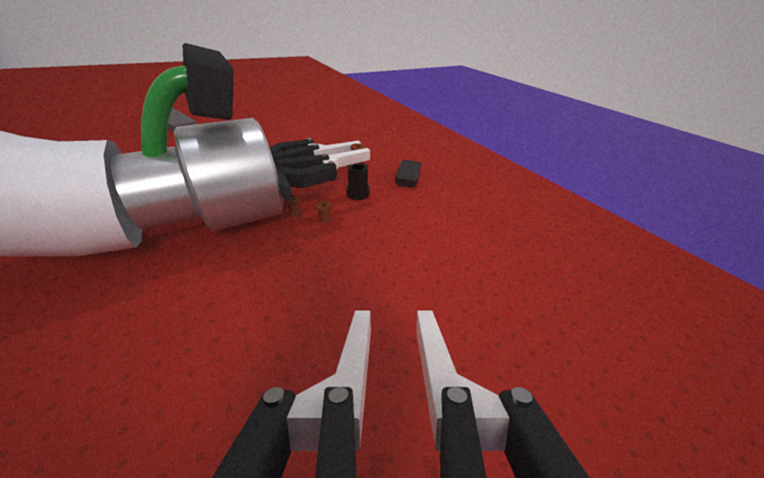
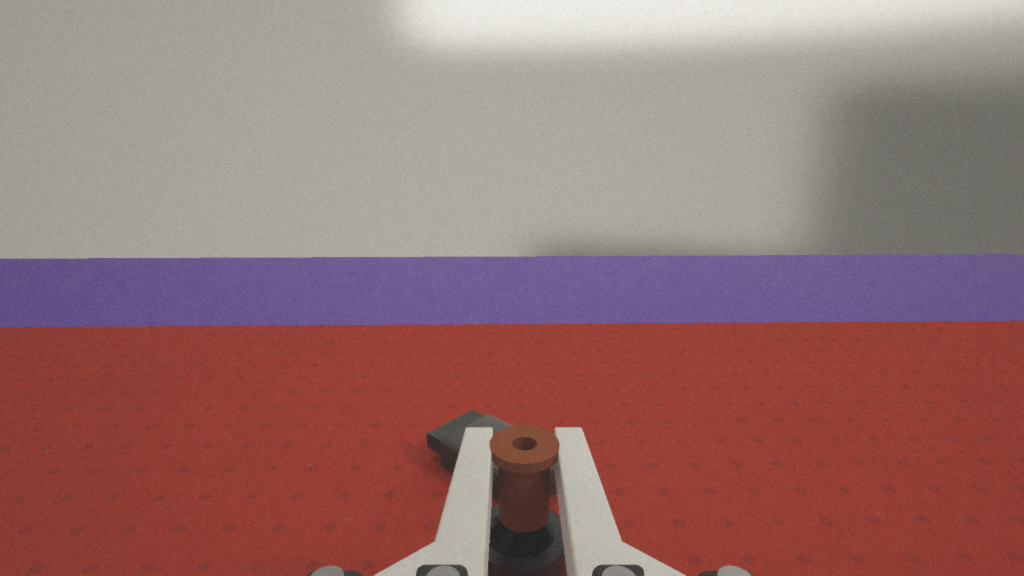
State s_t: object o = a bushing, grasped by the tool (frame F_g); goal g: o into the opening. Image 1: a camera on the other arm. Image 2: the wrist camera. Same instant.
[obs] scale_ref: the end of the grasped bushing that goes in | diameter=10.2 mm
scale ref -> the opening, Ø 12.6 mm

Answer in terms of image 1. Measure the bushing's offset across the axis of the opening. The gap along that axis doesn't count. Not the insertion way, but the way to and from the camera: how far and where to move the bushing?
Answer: 0.8 mm farther from the camera
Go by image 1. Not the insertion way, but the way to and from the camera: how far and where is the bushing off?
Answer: 0.8 mm too close to the camera
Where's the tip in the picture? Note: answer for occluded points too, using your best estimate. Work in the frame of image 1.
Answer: [358, 162]
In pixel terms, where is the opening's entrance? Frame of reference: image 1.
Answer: [357, 166]
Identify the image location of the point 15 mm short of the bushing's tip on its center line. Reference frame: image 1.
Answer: [357, 147]
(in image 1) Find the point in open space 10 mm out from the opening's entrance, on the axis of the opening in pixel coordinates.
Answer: [357, 156]
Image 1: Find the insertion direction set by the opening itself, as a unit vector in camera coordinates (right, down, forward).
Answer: [-0.05, 0.77, 0.63]
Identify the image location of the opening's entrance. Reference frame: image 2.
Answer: [519, 532]
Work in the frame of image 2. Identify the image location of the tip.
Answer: [524, 514]
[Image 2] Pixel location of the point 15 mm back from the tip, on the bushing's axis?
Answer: [524, 450]
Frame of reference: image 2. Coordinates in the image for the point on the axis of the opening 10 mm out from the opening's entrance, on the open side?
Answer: [520, 491]
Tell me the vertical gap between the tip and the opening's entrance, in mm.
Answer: 4.6 mm
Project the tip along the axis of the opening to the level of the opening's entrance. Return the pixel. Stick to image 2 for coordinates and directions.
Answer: [523, 533]
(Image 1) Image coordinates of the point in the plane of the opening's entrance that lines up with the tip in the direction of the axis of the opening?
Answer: [358, 166]
